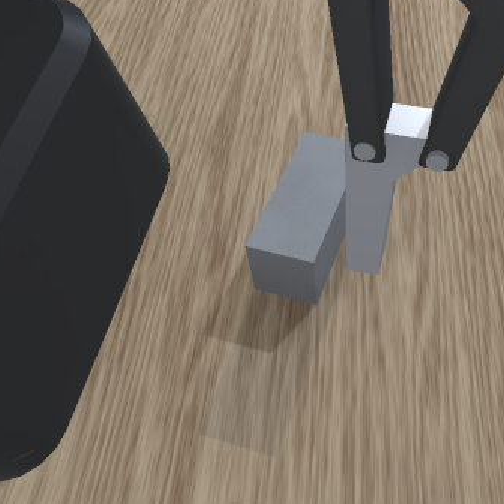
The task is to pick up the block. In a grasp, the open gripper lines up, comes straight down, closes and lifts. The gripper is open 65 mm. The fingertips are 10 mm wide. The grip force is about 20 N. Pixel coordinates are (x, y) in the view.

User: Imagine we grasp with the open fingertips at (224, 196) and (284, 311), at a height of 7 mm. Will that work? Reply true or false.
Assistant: false
